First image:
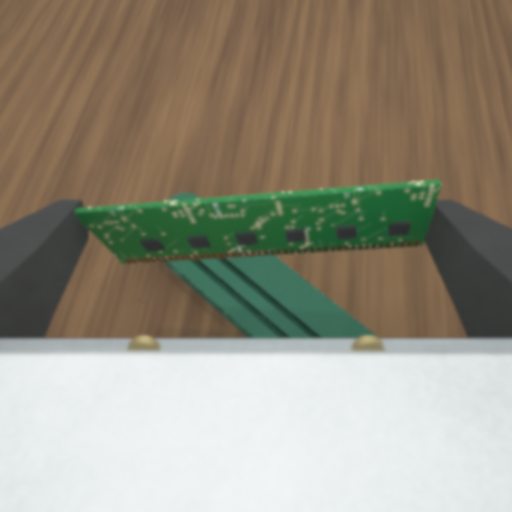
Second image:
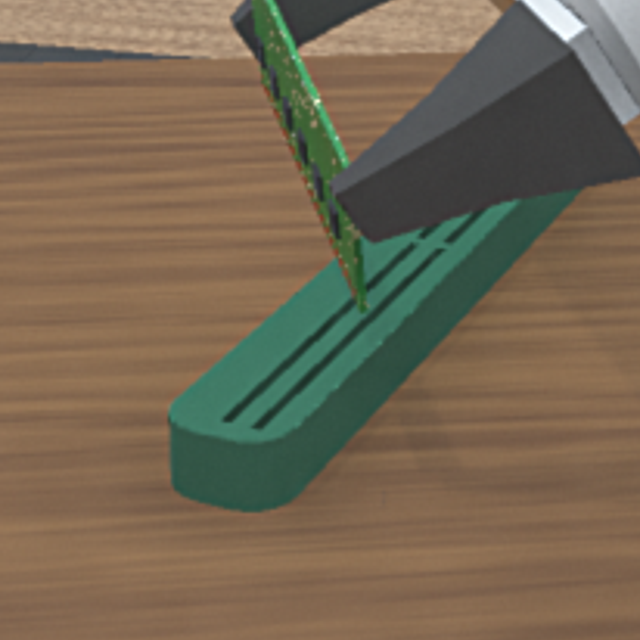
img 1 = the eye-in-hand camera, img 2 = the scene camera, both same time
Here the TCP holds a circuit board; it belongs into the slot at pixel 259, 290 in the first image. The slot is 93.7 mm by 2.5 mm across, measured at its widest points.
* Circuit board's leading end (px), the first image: (265, 253)
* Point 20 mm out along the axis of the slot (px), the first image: (259, 275)
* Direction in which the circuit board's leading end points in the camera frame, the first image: [0.16, 0.61, 0.77]
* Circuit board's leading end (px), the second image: (310, 188)
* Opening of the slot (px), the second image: (328, 324)
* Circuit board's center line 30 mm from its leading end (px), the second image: (297, 68)
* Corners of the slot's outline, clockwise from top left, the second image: (223, 417), (407, 244), (417, 246), (234, 420)
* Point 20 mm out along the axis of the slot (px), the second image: (328, 241)
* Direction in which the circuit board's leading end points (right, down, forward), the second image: [0.05, 0.85, 0.52]
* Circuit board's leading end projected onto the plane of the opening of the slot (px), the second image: (310, 322)
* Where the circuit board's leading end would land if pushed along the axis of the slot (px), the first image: (264, 280)

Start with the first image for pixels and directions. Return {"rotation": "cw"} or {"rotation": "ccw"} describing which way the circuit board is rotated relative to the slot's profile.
{"rotation": "ccw"}

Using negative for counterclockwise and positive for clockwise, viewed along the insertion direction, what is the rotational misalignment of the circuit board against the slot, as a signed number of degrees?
-39°

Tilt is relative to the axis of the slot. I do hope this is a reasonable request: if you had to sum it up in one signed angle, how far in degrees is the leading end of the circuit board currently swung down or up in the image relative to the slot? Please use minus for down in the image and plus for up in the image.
-7°

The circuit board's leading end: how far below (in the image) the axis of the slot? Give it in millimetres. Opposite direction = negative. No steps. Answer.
-3.6

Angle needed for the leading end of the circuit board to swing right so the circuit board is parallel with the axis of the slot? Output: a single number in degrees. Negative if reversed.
-9
